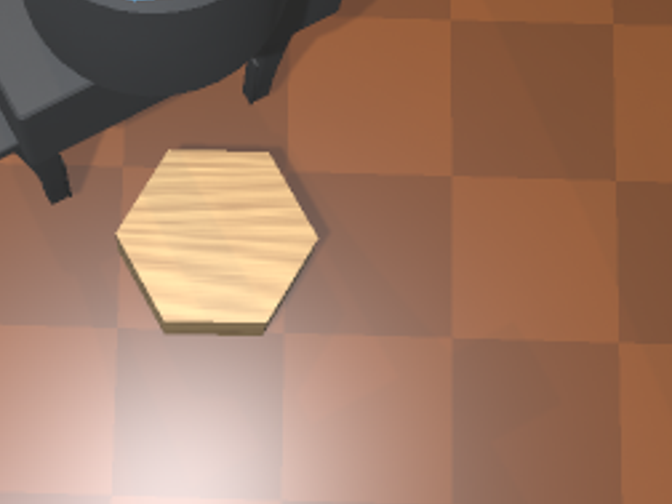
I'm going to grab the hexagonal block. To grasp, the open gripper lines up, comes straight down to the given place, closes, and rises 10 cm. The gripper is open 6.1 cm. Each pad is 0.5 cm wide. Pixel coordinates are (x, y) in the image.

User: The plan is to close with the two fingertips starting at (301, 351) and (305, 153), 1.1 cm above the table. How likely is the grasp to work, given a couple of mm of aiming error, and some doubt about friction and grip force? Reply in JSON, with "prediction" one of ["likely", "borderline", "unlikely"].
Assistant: {"prediction": "unlikely"}
